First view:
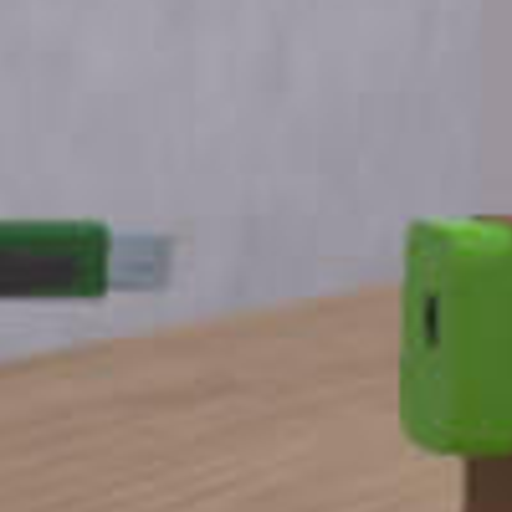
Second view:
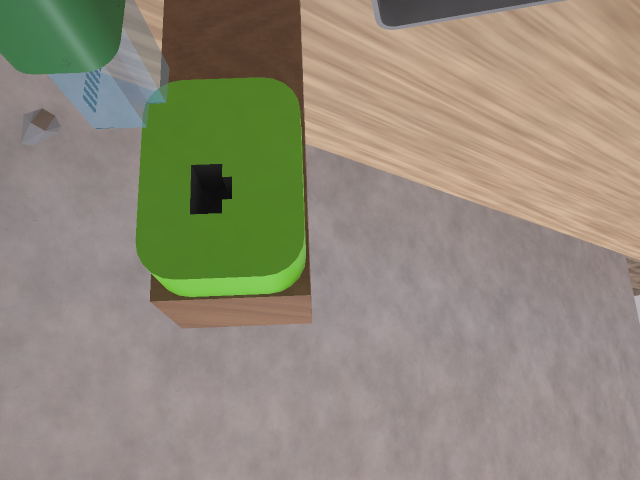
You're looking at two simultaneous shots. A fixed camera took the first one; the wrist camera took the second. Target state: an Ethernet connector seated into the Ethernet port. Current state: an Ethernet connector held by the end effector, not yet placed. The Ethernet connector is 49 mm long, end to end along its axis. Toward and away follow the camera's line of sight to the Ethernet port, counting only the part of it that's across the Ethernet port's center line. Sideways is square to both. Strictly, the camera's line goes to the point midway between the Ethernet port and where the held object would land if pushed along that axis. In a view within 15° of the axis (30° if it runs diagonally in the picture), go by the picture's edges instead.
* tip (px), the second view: [125, 88]
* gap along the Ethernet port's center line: 60.0 mm
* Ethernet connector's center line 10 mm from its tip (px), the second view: [92, 38]
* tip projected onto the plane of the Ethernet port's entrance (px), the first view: [433, 265]
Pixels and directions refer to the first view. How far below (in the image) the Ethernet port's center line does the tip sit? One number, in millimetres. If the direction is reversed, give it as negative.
-12.0
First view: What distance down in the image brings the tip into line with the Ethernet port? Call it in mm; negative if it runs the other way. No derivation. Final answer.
+12.0
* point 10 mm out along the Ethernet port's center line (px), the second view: [197, 169]
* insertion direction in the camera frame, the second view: [0.00, 0.32, 0.95]
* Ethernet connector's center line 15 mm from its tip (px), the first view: [101, 260]
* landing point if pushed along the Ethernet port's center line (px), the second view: [208, 239]
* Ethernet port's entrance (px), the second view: [206, 188]
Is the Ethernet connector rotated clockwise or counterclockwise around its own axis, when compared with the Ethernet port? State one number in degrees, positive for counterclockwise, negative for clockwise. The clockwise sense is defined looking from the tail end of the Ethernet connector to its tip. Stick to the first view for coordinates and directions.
-2
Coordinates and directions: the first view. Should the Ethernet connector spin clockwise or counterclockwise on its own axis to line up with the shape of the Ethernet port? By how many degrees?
counterclockwise, 2°
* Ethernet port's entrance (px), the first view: [432, 320]
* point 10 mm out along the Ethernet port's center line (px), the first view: [388, 320]
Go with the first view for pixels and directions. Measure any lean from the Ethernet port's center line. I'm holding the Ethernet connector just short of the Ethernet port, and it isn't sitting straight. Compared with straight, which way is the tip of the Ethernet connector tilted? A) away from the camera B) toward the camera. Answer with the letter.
A
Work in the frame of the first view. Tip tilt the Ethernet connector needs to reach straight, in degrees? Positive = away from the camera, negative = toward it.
-4°
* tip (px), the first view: [168, 261]
